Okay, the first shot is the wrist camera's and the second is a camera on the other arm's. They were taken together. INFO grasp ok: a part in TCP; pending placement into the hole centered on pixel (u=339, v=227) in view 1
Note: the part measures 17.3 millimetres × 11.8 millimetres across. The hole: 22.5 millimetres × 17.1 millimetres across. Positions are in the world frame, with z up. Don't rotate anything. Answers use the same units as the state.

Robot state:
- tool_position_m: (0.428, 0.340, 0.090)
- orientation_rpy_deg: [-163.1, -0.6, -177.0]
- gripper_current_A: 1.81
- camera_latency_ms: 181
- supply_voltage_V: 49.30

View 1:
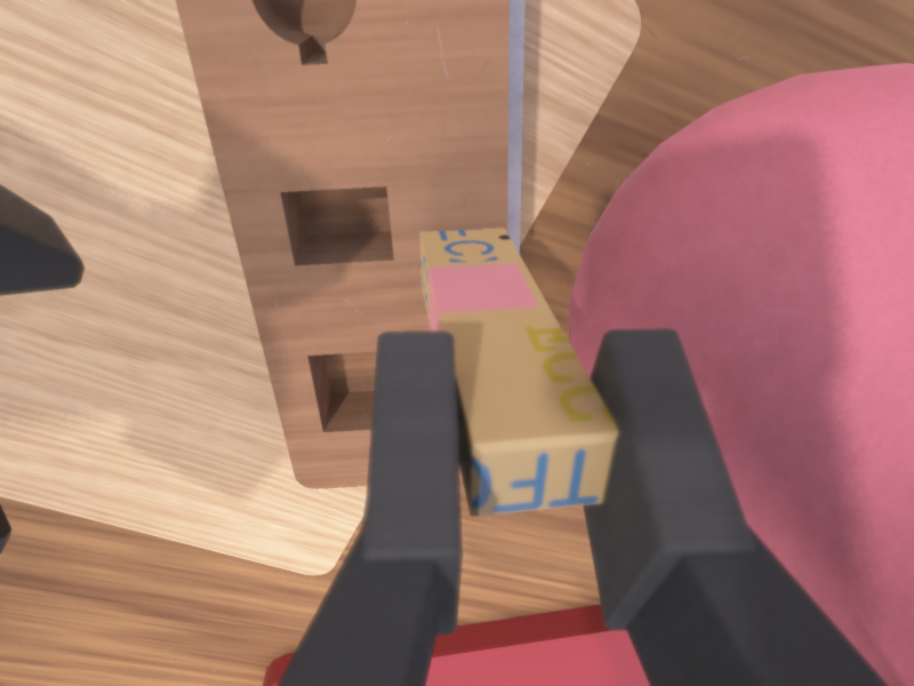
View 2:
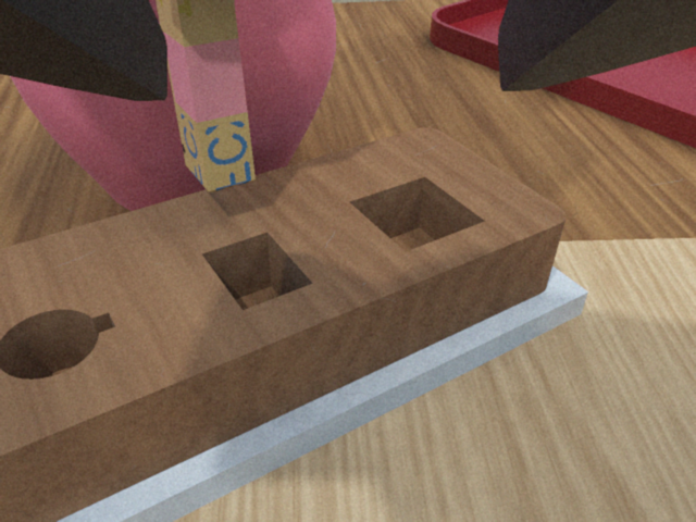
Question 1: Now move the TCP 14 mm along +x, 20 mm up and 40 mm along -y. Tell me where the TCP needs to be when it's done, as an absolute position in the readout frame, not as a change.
(0.442, 0.300, 0.110)

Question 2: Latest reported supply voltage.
49.30 V
